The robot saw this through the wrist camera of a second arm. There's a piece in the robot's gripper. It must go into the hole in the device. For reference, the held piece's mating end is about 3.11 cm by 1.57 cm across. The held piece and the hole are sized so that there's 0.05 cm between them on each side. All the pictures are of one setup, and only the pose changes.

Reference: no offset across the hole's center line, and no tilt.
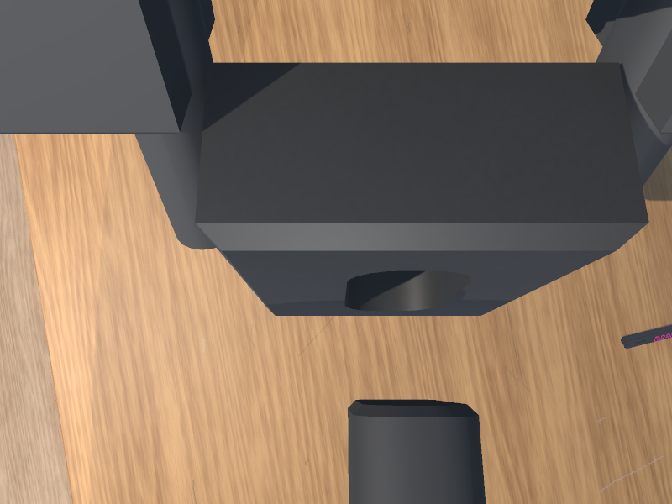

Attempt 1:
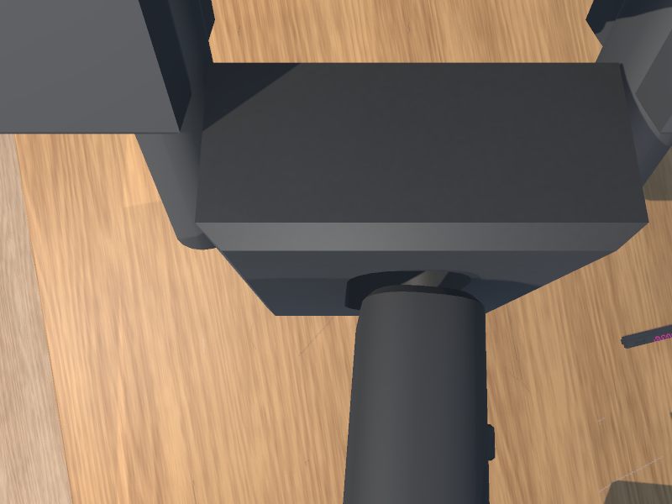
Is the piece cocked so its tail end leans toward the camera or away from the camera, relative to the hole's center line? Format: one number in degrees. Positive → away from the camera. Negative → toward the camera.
-6
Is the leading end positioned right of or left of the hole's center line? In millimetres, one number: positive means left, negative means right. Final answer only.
-1.7
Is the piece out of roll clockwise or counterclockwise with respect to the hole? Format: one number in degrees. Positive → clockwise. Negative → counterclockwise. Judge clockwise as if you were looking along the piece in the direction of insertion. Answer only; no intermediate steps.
0
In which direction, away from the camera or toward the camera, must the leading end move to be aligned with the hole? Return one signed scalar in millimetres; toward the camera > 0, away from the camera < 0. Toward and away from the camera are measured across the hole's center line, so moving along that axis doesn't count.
-1.2
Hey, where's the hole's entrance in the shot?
[399, 295]
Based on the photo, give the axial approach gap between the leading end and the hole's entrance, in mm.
3.1

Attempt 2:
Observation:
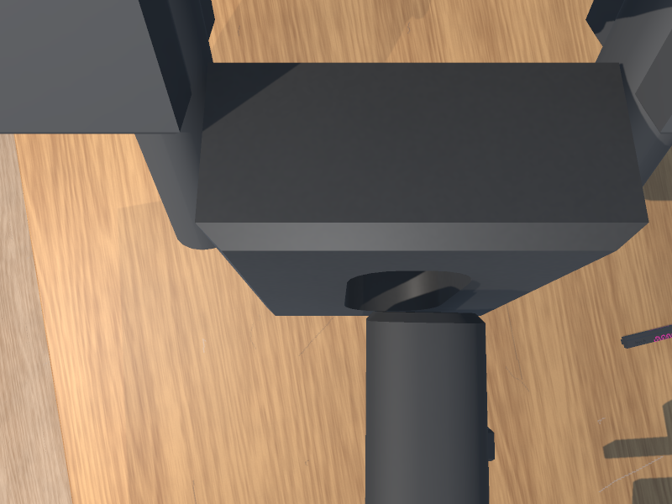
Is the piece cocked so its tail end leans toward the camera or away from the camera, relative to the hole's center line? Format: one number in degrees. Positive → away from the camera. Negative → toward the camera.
+9
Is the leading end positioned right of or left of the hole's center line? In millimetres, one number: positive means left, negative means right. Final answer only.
-2.6
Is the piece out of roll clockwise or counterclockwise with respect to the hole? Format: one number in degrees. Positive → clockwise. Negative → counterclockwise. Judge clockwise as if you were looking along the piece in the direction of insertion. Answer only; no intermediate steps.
-3
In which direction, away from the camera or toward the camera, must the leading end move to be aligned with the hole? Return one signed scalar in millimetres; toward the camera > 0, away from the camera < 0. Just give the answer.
+2.0
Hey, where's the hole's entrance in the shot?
[399, 295]
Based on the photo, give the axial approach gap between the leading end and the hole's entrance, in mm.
2.4
